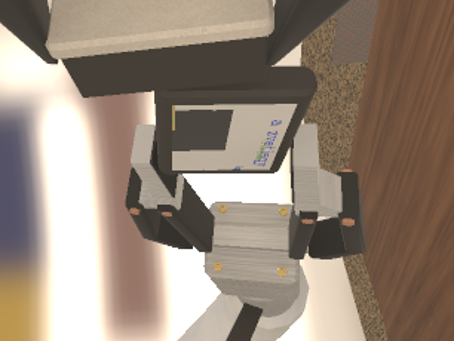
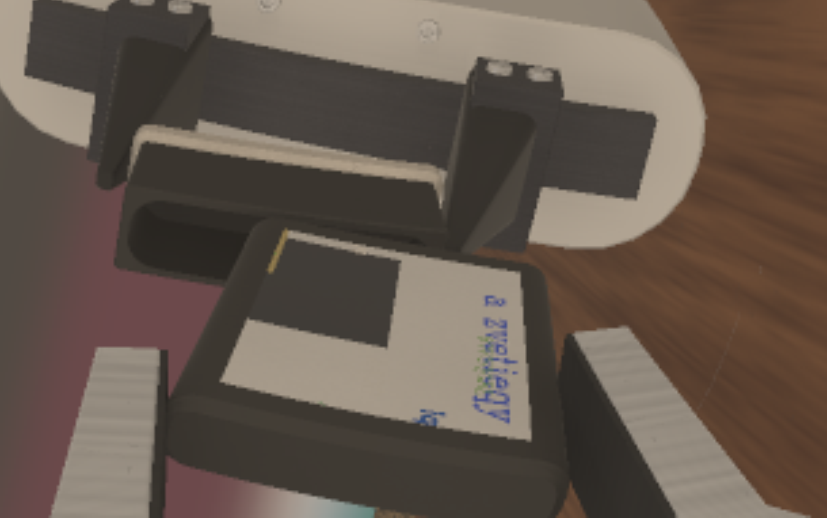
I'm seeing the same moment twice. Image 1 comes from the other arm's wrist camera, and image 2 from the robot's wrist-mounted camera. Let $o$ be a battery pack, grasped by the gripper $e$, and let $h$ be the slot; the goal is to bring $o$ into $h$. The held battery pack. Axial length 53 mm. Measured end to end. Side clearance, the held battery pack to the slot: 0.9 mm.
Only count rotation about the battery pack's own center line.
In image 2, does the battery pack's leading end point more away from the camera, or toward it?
Away
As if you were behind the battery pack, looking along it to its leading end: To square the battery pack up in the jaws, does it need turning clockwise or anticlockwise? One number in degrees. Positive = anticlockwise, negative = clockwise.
8
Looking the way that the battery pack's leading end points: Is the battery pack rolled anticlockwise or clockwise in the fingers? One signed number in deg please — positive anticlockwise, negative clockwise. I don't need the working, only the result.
-8
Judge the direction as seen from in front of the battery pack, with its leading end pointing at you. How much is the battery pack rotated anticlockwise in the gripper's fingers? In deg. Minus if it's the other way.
8
